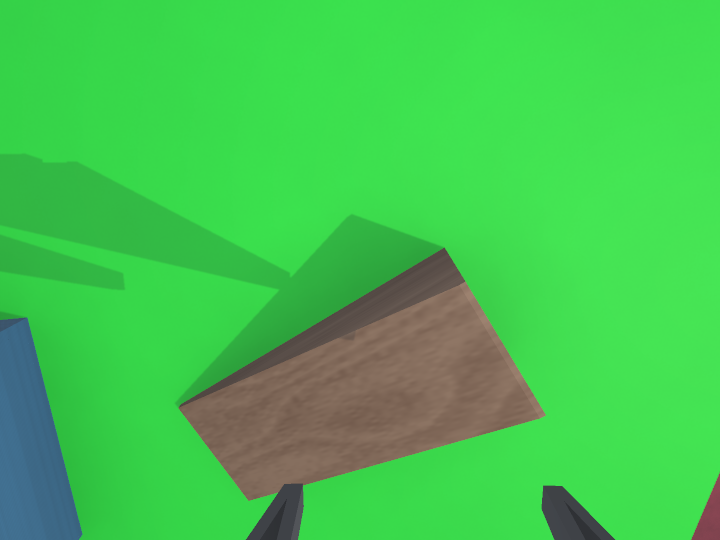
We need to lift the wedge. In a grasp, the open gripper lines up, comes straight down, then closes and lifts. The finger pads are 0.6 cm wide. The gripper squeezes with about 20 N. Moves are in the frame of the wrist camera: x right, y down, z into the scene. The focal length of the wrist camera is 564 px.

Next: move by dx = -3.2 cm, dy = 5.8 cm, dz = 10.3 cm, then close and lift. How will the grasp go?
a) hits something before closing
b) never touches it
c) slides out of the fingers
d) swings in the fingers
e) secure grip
b
